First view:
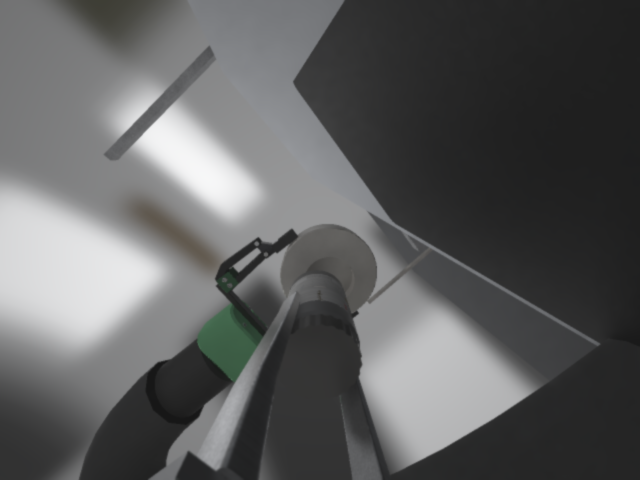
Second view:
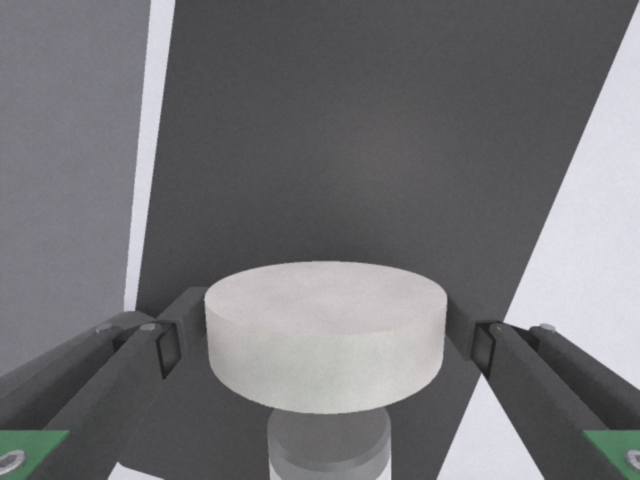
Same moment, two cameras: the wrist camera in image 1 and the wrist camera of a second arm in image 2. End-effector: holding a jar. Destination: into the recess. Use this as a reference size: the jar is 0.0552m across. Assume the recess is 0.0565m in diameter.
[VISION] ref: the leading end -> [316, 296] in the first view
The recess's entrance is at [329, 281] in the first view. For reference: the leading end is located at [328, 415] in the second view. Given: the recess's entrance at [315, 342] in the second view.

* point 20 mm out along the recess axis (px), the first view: [331, 288]
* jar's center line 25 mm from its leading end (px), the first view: [317, 308]
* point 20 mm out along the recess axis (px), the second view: [315, 380]
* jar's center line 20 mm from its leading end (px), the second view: [330, 454]
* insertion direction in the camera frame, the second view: [0.00, -0.98, -0.18]
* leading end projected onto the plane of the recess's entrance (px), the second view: [328, 358]
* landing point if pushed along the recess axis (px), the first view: [315, 284]
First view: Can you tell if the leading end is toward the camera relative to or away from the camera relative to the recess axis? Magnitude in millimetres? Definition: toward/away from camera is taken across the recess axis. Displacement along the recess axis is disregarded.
0.7 mm away
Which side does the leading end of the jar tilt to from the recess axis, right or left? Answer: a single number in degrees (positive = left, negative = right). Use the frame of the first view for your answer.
-2
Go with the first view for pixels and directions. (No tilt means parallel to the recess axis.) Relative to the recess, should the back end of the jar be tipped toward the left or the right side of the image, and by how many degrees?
Toward the right side, 2 degrees
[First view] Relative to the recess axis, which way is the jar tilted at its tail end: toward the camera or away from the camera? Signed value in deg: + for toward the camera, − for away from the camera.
1
